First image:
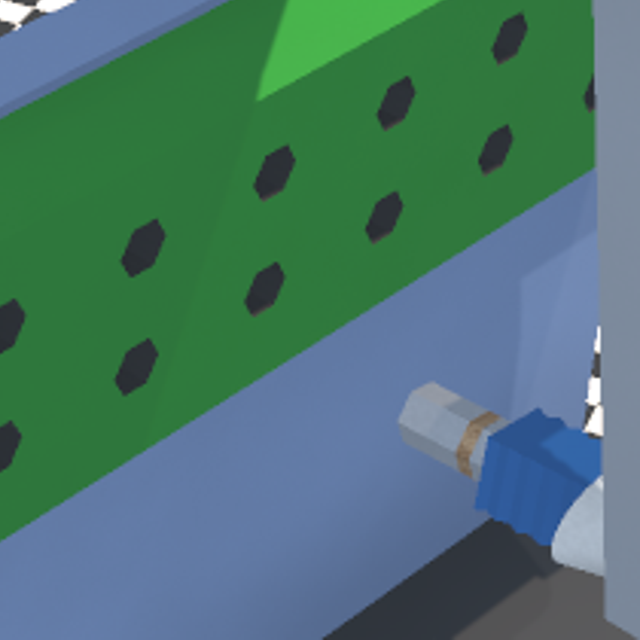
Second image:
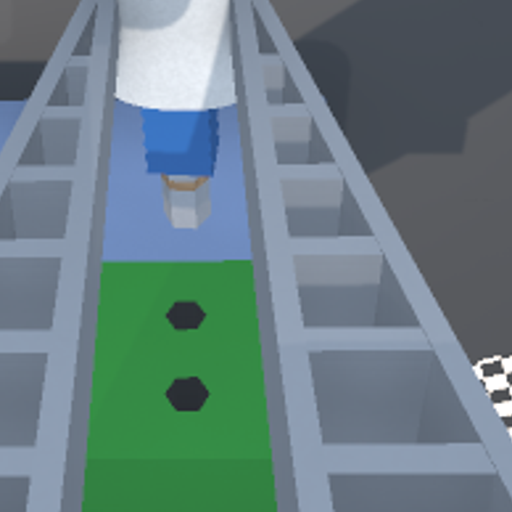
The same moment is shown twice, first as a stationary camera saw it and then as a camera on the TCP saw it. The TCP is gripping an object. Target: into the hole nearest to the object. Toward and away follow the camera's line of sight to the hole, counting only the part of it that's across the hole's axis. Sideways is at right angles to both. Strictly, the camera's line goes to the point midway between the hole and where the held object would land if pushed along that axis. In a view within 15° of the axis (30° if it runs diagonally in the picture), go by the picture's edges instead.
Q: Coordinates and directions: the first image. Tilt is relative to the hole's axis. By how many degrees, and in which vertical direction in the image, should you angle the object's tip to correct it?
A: 3° up
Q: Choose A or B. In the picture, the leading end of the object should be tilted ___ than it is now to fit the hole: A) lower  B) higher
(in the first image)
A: B
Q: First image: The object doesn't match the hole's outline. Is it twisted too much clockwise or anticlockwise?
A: clockwise
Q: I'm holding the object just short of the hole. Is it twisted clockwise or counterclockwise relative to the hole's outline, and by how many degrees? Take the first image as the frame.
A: Clockwise, 9 degrees.
